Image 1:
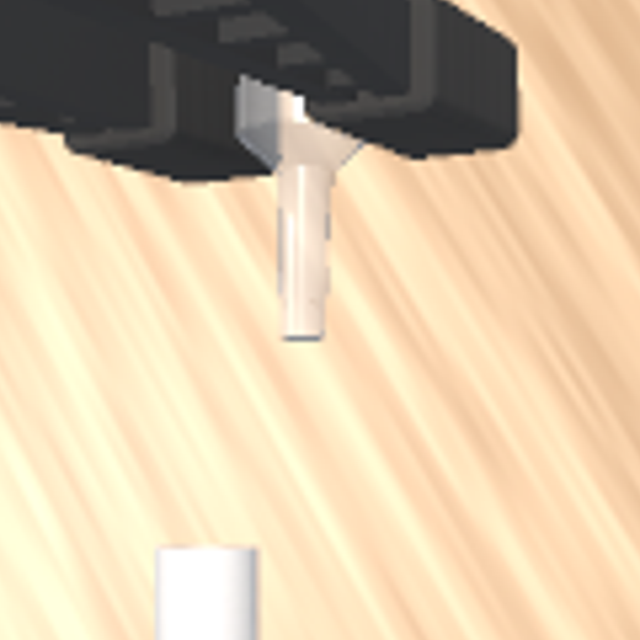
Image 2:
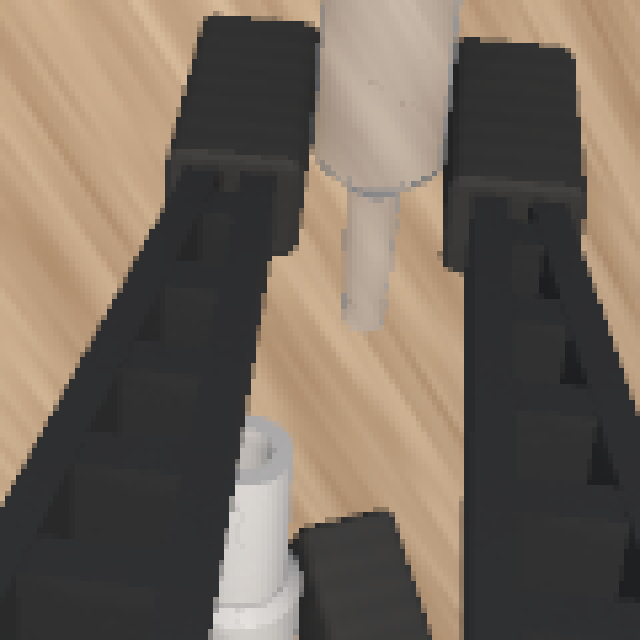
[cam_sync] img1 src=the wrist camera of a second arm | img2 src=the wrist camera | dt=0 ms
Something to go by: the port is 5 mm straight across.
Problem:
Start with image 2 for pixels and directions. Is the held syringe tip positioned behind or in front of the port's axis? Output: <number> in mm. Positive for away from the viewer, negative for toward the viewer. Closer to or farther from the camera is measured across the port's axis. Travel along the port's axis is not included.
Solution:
-1.4

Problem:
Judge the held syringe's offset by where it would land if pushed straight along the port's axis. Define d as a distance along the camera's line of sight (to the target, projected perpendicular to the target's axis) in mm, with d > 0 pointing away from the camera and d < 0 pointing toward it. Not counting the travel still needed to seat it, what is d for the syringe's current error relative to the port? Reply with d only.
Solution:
-1.4

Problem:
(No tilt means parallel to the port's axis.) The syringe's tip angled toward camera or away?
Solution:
toward

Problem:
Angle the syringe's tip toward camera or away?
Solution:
away
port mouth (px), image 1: (206, 547)
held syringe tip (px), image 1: (302, 338)
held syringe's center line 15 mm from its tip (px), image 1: (304, 156)
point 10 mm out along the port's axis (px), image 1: (205, 428)
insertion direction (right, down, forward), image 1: [0.00, 1.00, -0.04]
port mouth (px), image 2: (246, 449)
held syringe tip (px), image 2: (362, 318)
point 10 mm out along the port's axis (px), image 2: (251, 363)
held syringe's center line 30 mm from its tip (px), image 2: (390, 9)
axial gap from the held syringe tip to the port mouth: 17.1 mm
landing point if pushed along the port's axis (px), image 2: (349, 469)
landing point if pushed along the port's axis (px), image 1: (303, 548)
